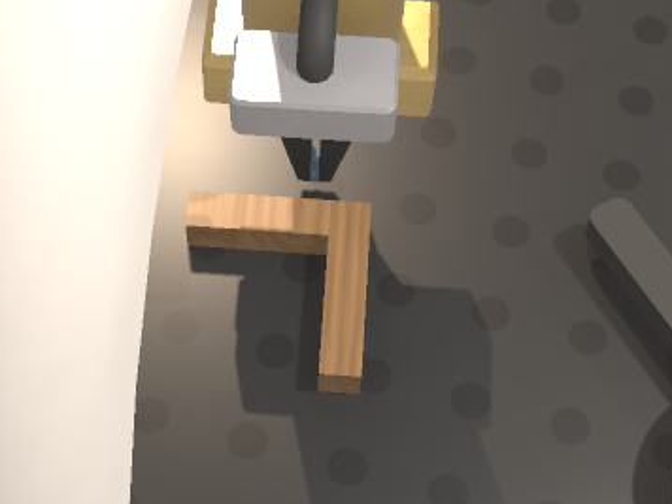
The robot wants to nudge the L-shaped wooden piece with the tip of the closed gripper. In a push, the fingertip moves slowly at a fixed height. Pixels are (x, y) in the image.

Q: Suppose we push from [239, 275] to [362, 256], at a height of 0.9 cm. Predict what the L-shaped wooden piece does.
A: It slides along with almost no turn.
